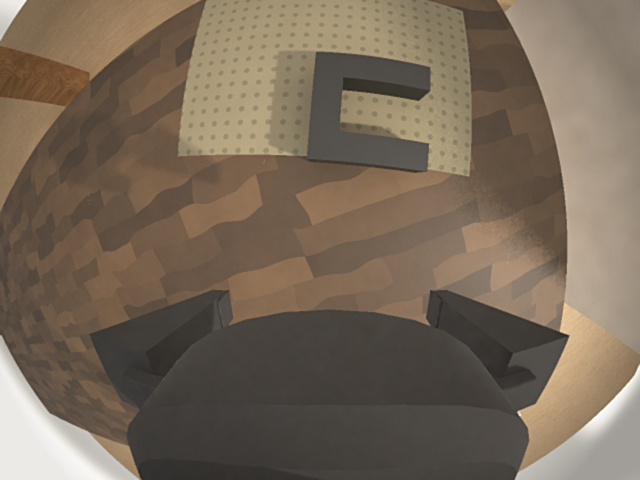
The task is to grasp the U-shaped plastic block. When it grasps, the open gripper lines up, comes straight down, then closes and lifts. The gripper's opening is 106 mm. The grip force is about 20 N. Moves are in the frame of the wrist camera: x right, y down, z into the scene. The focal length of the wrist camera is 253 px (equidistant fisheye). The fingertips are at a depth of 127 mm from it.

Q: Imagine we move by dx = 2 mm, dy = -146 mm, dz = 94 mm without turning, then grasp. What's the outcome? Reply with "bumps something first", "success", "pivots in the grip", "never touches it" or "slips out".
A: success
